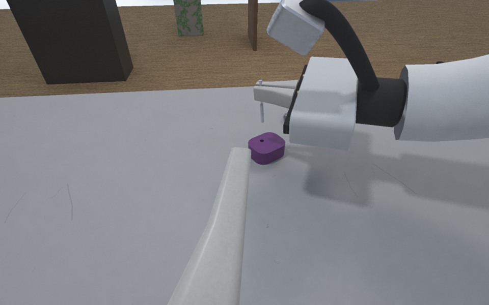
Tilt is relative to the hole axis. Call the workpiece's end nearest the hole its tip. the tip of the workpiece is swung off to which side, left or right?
right

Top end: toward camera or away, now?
toward
